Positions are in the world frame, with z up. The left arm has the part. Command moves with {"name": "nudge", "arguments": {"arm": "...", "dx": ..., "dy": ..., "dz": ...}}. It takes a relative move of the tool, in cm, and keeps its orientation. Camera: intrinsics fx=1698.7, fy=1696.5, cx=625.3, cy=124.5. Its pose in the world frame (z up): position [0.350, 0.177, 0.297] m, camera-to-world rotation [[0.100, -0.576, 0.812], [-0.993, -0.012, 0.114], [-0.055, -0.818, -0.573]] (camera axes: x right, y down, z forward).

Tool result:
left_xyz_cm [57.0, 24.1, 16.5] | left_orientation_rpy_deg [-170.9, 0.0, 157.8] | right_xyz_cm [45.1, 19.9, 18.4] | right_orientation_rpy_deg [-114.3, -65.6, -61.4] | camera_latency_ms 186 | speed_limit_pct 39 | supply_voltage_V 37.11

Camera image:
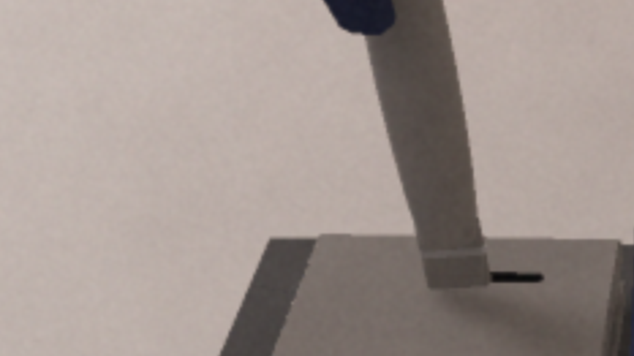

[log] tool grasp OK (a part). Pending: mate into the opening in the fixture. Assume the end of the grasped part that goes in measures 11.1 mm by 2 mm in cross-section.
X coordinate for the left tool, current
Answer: 57.0

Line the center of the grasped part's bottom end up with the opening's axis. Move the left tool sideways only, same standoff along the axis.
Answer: {"name": "nudge", "arguments": {"arm": "left", "dx": 0.5, "dy": -0.8, "dz": 0.0}}
